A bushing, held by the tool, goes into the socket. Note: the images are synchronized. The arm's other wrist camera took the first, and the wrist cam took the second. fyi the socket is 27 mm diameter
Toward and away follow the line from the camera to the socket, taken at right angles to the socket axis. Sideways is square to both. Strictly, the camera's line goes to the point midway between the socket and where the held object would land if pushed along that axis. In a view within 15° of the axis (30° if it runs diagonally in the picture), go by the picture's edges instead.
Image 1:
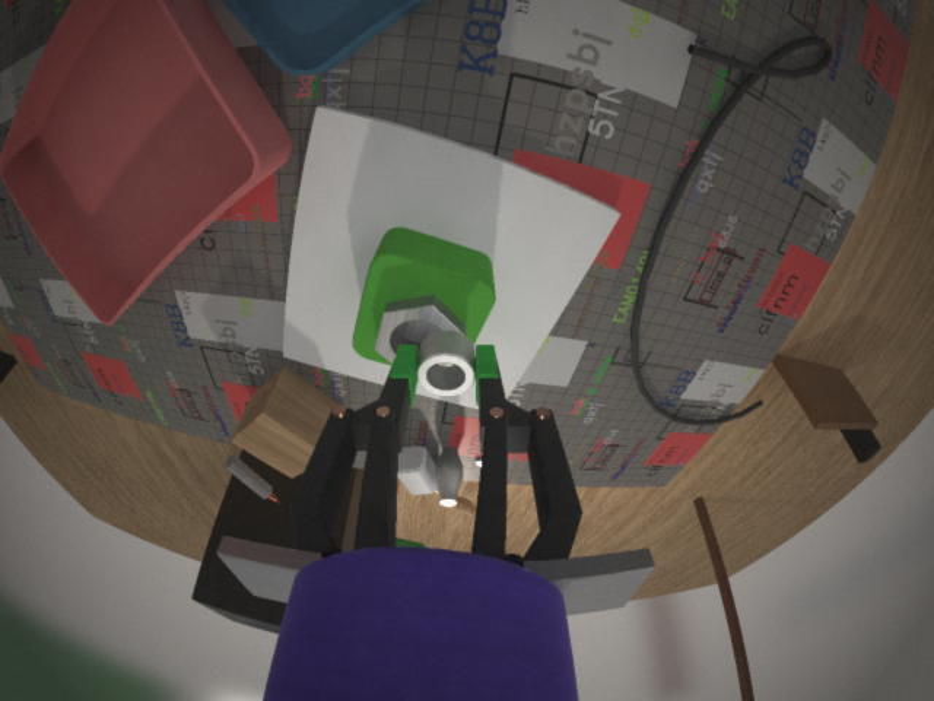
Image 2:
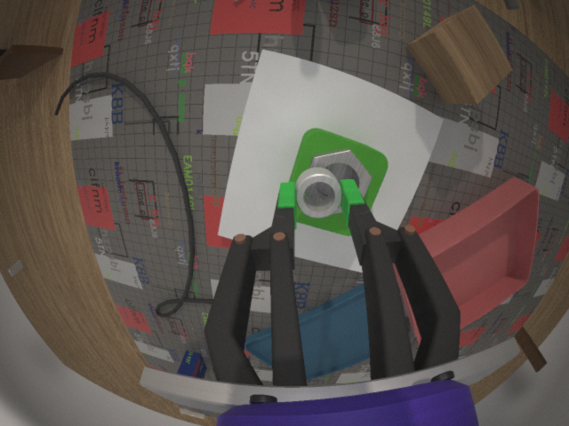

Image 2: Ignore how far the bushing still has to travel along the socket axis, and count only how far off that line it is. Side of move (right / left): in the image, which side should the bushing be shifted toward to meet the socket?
Right
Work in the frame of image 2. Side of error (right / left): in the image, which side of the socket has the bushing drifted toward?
Left
